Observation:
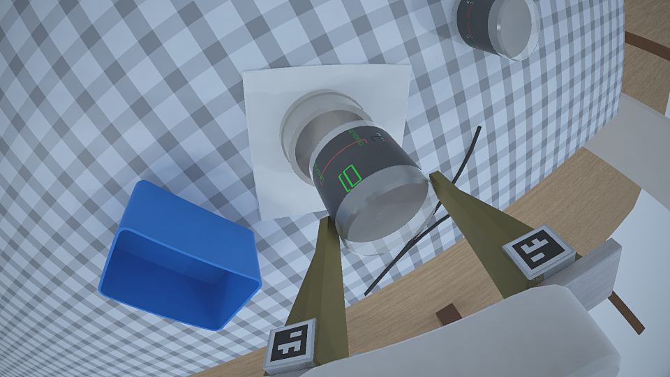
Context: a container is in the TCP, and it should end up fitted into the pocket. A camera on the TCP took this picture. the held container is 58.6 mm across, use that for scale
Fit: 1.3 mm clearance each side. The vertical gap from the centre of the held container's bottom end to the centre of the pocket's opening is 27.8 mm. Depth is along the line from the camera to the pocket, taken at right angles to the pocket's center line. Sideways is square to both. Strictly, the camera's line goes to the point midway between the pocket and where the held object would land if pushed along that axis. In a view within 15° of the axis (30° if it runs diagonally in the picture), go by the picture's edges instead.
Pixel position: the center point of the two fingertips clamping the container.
[382, 202]
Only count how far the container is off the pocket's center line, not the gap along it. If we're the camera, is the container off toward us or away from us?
toward us
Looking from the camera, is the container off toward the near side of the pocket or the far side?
Near side
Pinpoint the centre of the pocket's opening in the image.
[335, 148]
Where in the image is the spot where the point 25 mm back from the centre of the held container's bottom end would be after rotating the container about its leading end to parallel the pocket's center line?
[364, 176]
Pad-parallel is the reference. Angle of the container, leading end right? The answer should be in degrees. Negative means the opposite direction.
-10
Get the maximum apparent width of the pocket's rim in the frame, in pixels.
81
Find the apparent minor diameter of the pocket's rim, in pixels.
69
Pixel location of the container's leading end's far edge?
[366, 179]
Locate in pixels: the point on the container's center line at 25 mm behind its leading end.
[366, 180]
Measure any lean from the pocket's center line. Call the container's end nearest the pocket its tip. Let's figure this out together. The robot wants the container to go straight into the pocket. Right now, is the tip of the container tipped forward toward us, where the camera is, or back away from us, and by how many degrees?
Forward toward us, 9 degrees.
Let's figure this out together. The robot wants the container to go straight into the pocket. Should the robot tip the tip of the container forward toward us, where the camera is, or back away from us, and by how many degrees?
Back away from us, 9 degrees.
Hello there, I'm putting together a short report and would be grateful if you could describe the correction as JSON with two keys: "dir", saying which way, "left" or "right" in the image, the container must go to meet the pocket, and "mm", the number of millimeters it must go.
{"dir": "left", "mm": 5.0}
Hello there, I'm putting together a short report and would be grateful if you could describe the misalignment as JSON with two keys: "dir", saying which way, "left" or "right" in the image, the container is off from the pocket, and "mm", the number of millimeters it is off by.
{"dir": "right", "mm": 5.0}
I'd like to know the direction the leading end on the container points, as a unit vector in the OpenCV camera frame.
[-0.34, -0.64, 0.69]
